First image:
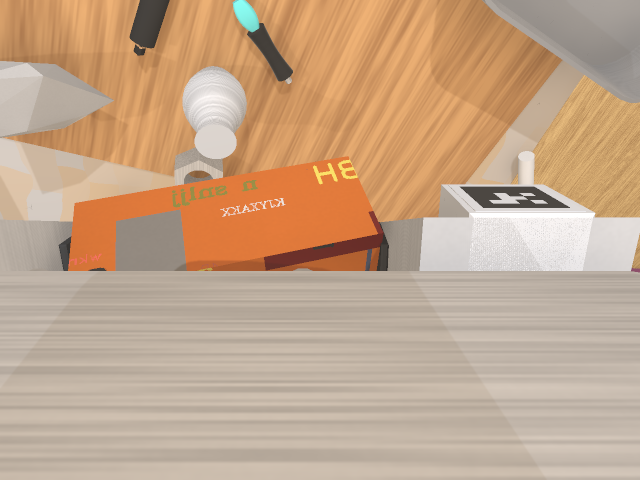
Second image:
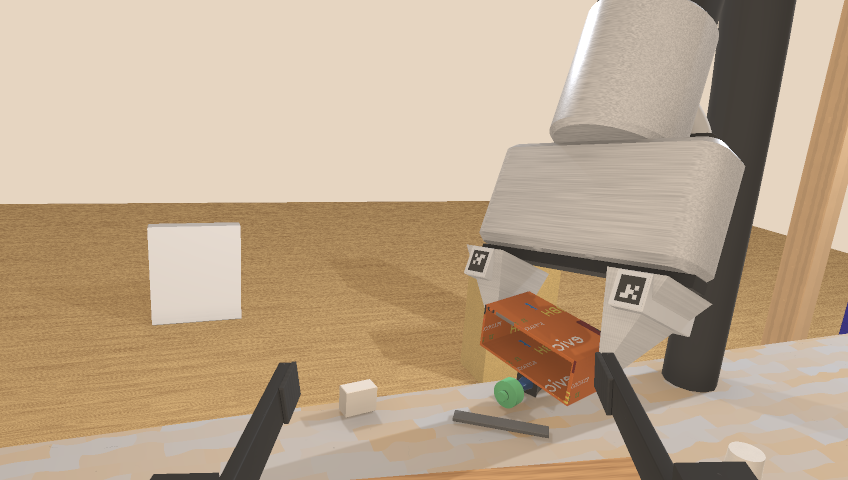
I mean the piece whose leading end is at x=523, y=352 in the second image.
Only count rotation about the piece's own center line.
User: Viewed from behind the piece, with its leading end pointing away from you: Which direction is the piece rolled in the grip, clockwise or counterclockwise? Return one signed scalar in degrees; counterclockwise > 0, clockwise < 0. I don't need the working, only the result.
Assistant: 15
